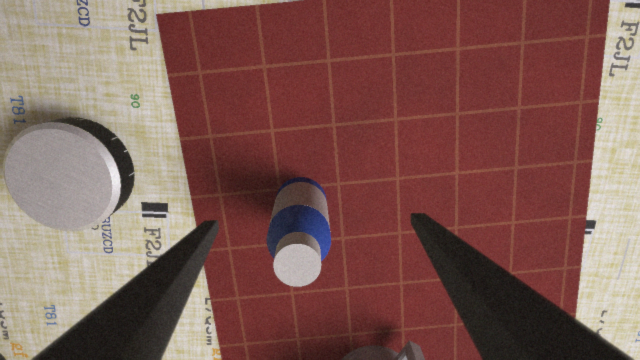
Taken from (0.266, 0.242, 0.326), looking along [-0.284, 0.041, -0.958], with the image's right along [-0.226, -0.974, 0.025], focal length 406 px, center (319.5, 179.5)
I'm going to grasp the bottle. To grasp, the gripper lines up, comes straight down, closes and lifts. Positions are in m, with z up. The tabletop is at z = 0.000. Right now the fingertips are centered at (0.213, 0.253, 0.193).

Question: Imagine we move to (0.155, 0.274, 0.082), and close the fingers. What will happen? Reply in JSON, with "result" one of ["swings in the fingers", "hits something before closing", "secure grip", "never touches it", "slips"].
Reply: {"result": "secure grip"}

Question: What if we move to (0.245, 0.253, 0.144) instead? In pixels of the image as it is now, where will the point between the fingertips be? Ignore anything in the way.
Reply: (297, 114)

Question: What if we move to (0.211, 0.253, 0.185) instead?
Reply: (315, 217)
